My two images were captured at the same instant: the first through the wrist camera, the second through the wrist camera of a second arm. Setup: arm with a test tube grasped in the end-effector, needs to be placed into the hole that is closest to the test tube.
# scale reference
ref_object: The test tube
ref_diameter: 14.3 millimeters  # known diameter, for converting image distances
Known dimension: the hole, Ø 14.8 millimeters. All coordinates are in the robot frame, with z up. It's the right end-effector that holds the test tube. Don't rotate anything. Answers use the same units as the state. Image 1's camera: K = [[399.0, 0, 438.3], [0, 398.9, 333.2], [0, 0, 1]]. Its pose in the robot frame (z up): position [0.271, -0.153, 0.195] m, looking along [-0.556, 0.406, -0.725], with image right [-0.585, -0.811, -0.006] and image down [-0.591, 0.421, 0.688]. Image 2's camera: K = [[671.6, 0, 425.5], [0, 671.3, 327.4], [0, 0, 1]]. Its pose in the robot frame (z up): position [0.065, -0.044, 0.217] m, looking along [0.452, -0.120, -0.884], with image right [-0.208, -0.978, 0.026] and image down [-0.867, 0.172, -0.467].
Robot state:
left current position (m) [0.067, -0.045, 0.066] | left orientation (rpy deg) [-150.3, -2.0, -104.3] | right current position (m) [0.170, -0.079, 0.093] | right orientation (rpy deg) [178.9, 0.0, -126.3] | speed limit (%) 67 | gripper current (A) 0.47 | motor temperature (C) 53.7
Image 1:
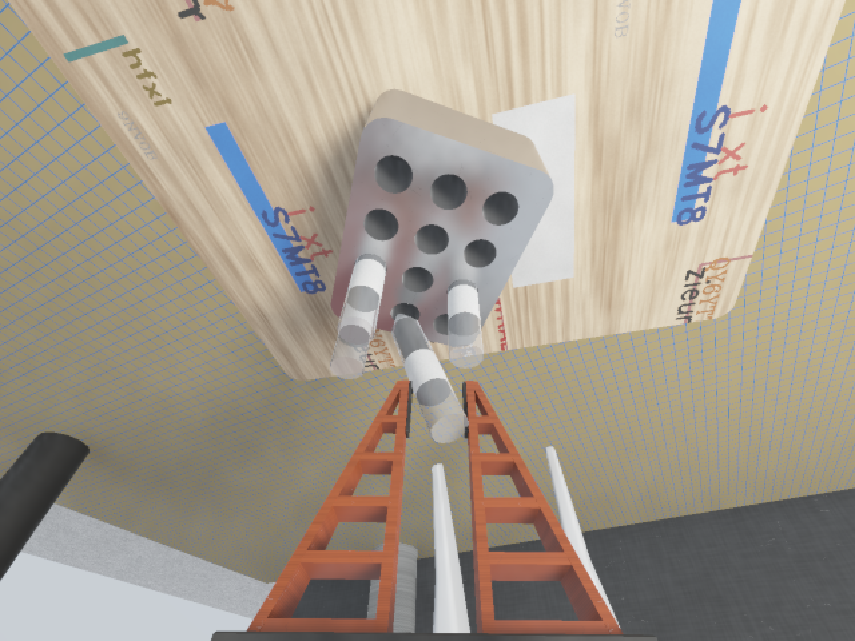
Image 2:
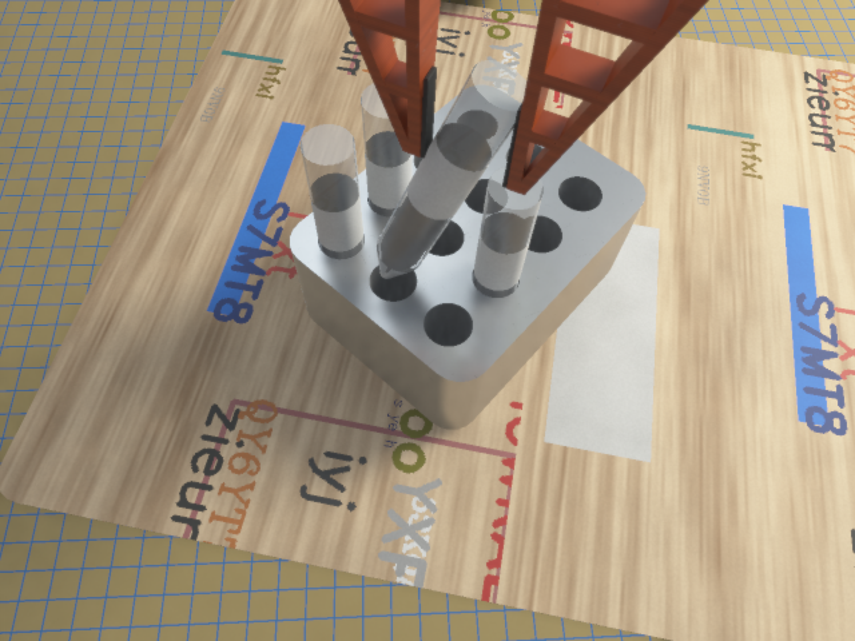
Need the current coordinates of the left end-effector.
[0.067, -0.045, 0.066]

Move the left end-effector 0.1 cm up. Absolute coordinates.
[0.067, -0.045, 0.067]

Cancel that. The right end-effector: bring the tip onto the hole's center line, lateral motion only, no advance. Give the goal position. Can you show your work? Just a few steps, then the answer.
Now at [0.170, -0.079, 0.093]
Move by [-0.002, -0.002, 0.000]
x: 0.170 - 0.002 = 0.168
y: -0.079 - 0.002 = -0.081
z: 0.093 + 0.000 = 0.093
Answer: [0.168, -0.081, 0.093]
